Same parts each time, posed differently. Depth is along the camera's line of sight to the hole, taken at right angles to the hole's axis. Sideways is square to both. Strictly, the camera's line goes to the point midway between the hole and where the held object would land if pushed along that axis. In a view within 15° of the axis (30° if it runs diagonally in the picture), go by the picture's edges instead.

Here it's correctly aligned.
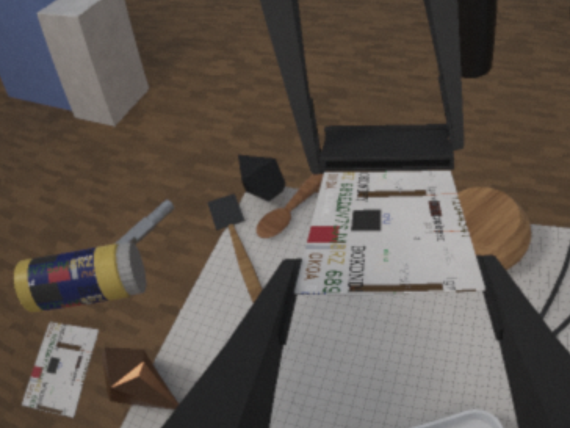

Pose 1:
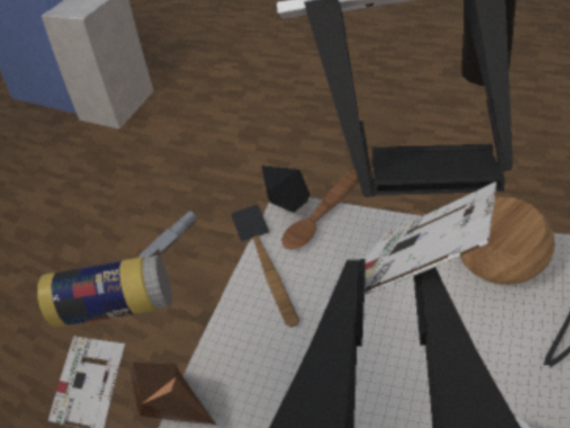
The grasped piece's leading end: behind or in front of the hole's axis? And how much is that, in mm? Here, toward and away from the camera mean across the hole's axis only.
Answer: behind, 5 mm
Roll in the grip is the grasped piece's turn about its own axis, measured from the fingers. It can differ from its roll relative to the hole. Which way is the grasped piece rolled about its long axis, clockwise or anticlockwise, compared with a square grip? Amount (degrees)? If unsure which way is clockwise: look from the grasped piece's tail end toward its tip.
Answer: anticlockwise, 26°
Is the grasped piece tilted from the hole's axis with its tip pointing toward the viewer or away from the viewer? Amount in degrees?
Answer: away, 17°
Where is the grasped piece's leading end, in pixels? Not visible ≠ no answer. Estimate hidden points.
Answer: (439, 209)

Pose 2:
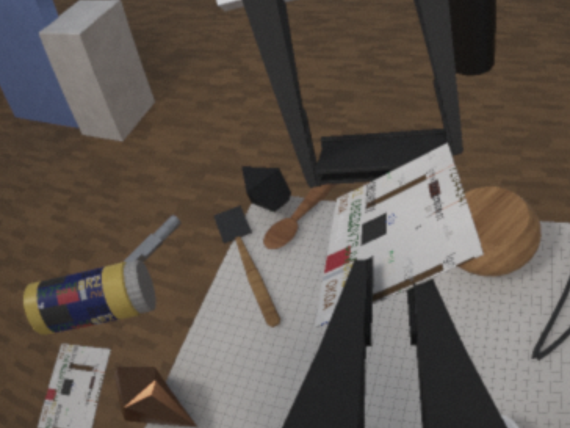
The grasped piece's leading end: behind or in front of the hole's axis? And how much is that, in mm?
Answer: in front, 2 mm
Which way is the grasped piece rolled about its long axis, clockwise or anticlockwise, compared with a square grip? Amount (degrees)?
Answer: anticlockwise, 28°
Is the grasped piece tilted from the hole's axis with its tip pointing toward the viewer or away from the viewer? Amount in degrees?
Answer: 0°
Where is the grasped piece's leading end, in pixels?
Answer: (391, 172)

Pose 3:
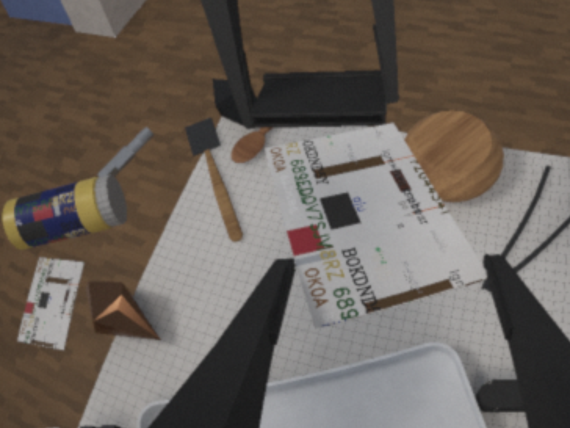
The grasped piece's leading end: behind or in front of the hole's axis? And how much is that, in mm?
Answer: in front, 4 mm
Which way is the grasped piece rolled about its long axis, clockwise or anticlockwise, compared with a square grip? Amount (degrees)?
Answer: clockwise, 1°
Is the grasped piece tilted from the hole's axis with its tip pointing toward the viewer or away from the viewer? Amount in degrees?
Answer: 0°
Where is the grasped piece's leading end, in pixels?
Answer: (330, 136)

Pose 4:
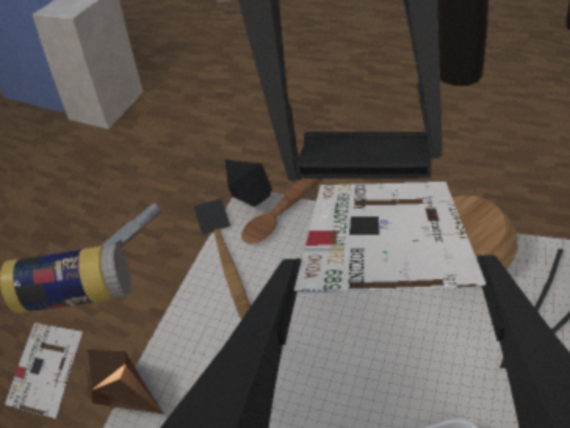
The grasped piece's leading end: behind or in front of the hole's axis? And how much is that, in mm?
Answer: behind, 3 mm
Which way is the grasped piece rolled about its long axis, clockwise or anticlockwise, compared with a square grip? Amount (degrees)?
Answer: 0°
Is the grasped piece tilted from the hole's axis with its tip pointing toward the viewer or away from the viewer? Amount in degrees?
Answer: away, 4°
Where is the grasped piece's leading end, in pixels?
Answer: (383, 184)

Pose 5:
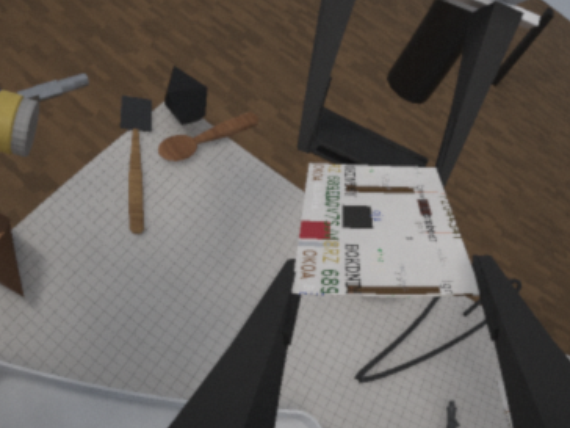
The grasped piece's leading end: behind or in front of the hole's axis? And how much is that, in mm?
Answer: in front, 8 mm
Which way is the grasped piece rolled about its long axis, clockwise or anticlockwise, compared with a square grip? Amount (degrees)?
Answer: clockwise, 5°
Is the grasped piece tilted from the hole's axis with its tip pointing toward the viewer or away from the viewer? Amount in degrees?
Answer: 0°
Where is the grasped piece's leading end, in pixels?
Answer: (372, 166)

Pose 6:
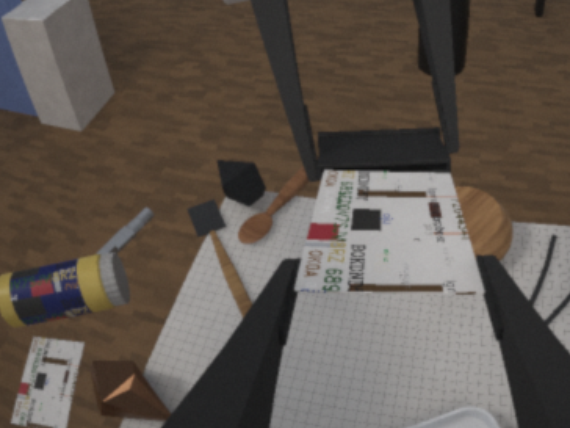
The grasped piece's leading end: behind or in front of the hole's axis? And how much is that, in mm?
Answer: in front, 3 mm
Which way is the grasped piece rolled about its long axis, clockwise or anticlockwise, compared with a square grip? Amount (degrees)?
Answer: clockwise, 3°
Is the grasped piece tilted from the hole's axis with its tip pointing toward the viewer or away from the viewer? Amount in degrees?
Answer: away, 1°
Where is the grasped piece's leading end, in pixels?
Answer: (387, 172)

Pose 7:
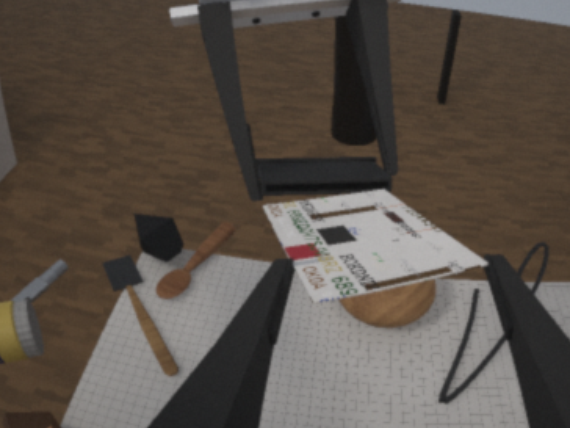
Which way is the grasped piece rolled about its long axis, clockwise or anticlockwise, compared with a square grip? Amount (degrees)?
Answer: anticlockwise, 1°
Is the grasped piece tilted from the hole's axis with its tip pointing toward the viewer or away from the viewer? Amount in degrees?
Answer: toward, 4°
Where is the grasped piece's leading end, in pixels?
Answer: (325, 198)
